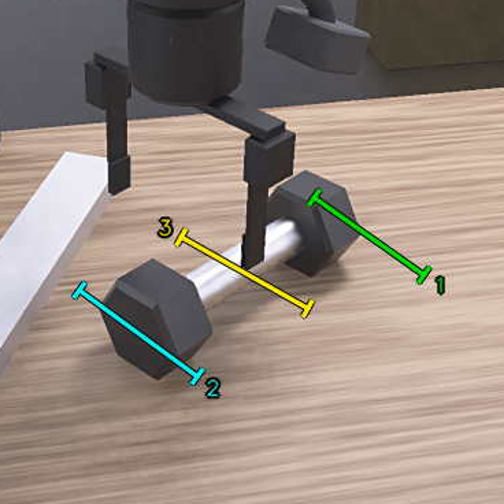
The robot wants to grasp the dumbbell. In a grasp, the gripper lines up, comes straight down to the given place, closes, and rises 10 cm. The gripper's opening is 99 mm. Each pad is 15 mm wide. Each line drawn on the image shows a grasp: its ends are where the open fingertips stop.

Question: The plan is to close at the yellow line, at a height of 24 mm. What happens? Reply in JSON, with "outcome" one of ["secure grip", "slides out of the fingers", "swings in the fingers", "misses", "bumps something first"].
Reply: {"outcome": "secure grip"}
